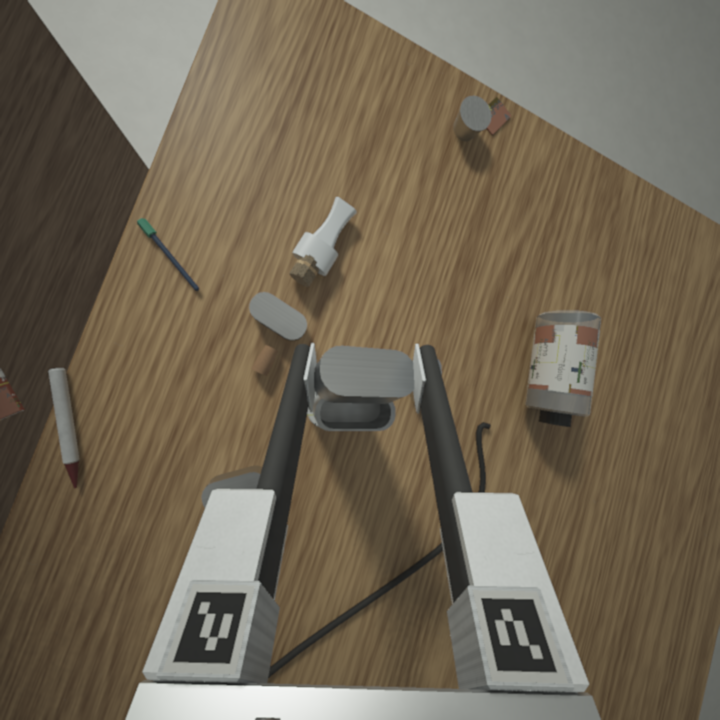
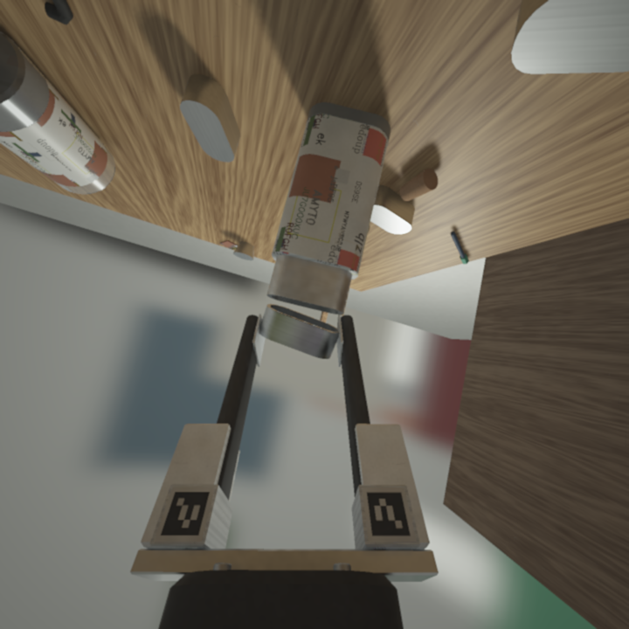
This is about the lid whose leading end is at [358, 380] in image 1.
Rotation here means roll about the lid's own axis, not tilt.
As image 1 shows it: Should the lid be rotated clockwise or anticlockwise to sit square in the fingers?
clockwise

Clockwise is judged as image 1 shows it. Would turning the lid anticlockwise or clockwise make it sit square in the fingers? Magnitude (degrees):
clockwise, 3°

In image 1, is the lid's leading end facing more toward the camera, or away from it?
away

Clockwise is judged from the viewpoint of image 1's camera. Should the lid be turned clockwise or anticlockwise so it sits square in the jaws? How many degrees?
clockwise, 3°

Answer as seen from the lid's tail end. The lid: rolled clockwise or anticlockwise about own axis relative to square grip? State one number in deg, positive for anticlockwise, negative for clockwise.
3
